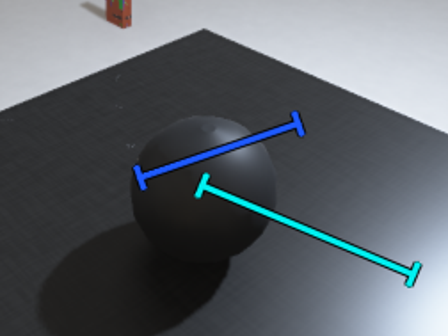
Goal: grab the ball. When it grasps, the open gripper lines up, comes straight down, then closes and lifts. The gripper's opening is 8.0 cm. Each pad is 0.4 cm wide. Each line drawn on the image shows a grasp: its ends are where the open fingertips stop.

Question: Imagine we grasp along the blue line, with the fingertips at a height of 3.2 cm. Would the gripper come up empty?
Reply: Yes
